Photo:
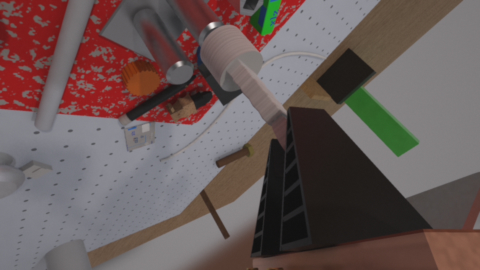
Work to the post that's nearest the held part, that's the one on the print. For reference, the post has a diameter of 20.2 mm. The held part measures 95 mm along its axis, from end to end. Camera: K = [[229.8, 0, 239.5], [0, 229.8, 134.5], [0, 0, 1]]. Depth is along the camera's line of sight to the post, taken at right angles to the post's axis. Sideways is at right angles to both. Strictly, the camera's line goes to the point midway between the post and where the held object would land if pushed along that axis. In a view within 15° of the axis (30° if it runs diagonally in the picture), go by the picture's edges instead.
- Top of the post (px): (214, 38)
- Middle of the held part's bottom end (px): (221, 46)
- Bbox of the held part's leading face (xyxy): [199, 24, 241, 66]
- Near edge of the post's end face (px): (208, 31)
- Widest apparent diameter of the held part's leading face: 49 px
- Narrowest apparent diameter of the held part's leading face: 33 px
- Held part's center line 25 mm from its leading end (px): (244, 75)
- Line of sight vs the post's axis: 48°
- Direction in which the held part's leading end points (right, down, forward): [-0.53, -0.76, 0.36]
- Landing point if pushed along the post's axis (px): (211, 34)

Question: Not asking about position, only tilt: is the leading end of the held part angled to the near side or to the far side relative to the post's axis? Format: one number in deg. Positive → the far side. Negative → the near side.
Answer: 0

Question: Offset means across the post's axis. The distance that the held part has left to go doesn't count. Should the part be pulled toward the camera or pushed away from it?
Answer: pushed

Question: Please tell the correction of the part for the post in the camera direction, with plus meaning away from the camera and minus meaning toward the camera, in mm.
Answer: +4.1 mm
